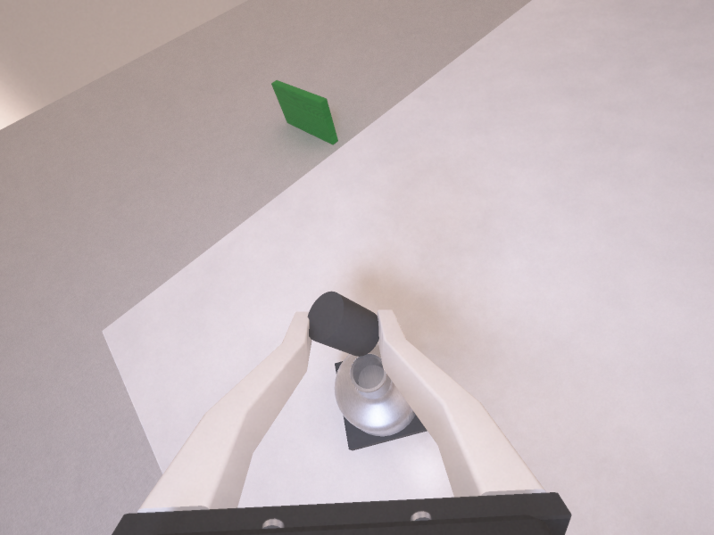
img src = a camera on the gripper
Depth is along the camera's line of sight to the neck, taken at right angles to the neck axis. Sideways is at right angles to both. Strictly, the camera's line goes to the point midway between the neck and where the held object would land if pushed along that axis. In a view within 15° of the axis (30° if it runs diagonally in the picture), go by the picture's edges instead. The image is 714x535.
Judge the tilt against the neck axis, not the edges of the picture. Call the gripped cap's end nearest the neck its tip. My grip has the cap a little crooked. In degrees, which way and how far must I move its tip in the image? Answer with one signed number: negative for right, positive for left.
26°
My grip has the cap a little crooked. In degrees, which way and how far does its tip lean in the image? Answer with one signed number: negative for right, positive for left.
-26°
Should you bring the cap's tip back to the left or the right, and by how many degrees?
The left, 26°
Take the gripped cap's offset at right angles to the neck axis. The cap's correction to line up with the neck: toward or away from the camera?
Toward
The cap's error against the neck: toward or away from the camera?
Away
